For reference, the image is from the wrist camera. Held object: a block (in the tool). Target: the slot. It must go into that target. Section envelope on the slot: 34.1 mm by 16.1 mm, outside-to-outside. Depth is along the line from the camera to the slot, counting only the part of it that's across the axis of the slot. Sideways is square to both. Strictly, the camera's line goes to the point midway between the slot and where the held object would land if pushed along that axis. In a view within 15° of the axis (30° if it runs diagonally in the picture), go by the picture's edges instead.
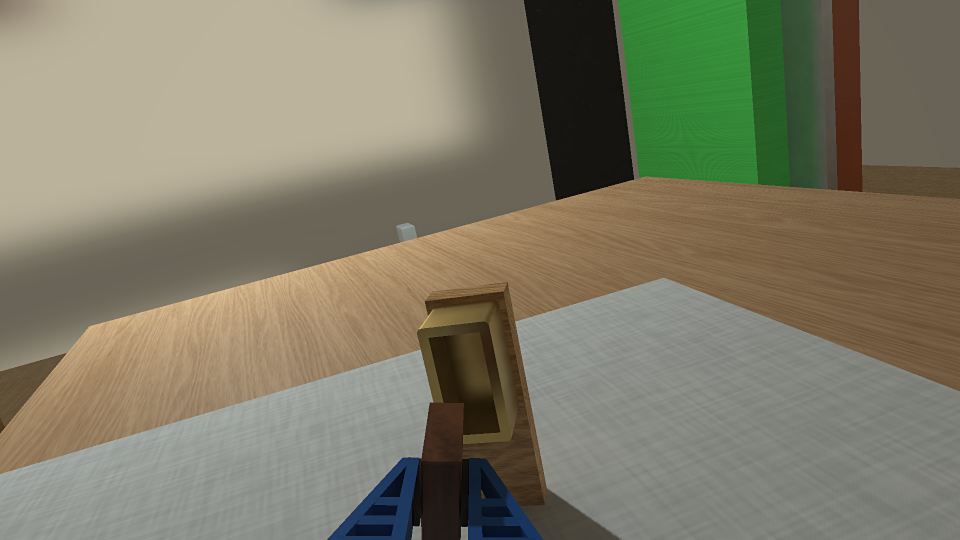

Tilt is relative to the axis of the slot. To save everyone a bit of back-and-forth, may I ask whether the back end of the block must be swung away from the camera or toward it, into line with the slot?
Away
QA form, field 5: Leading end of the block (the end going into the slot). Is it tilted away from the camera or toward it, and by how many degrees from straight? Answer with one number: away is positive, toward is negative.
5.9°
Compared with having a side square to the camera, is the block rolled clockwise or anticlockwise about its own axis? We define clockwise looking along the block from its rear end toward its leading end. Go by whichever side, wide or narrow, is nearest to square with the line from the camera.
Anticlockwise
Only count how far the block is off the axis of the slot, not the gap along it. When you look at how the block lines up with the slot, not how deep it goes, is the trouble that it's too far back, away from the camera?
Yes
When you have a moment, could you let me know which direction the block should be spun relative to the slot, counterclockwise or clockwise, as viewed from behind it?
Counterclockwise
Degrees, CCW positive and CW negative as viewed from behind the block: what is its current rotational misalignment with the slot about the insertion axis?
-12.4°
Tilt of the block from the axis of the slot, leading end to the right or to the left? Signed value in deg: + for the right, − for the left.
-9.6
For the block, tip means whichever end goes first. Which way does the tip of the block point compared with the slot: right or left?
Left
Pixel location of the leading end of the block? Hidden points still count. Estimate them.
[446, 446]
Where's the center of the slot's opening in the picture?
[464, 385]
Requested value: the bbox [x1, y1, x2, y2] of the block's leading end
[431, 403, 462, 486]
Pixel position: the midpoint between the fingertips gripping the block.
[444, 466]
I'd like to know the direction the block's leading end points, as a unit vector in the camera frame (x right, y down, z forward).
[-0.02, -0.28, 0.96]
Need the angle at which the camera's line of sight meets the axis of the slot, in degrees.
30.8
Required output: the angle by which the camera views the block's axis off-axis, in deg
31.9
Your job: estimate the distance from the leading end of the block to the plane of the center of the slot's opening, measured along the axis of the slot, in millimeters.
20.3
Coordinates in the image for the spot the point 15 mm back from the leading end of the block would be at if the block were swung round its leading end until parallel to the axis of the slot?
[432, 479]
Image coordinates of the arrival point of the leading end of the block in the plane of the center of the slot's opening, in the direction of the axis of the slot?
[461, 408]
